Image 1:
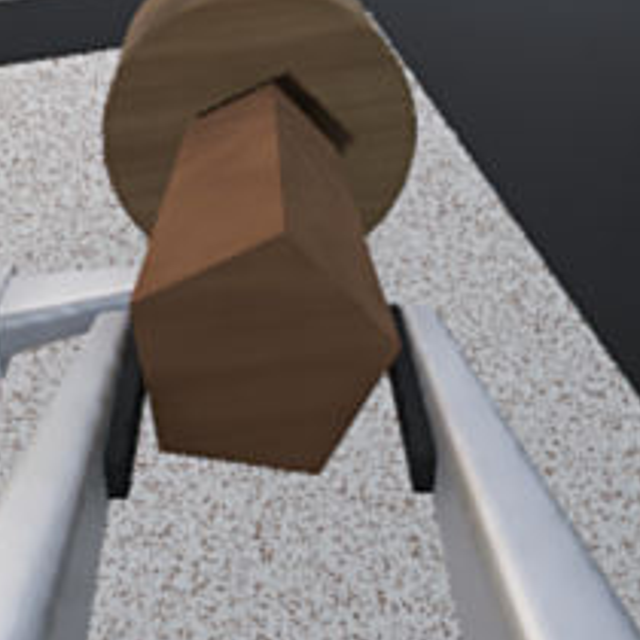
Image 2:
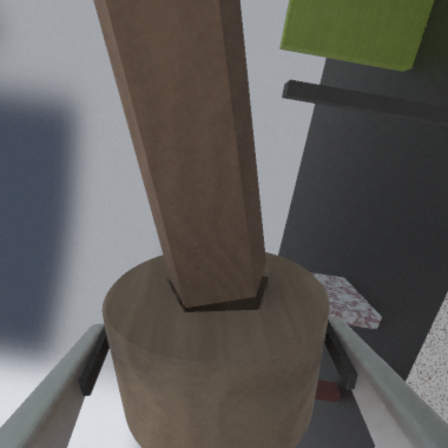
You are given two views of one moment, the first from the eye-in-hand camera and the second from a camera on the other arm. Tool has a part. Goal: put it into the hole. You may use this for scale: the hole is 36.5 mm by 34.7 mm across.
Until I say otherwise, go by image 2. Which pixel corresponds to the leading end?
(218, 277)

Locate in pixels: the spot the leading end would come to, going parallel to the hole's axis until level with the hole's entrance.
(218, 289)

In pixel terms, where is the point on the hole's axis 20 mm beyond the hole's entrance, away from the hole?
(218, 230)

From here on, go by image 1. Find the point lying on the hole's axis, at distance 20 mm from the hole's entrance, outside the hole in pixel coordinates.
(278, 186)

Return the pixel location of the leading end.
(258, 157)

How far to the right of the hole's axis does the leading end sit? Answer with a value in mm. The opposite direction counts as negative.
-3.3

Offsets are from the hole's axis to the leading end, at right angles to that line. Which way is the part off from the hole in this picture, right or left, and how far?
Left, 3.3 mm

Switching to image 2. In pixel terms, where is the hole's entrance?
(219, 284)

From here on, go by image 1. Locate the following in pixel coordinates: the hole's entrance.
(271, 150)

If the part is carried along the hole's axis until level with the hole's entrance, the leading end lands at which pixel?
(257, 150)

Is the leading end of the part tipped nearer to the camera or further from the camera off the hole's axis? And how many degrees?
further, 8°

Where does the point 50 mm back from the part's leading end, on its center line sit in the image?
(258, 231)

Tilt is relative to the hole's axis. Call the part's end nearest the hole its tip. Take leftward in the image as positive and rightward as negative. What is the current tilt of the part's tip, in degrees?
-2°

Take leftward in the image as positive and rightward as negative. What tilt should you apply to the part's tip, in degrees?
2°

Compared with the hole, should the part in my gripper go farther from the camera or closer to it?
It should go farther from the camera.

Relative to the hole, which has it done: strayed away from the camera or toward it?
toward

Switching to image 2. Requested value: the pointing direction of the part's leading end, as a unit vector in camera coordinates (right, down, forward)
[0.17, 0.84, 0.51]

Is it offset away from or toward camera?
Toward
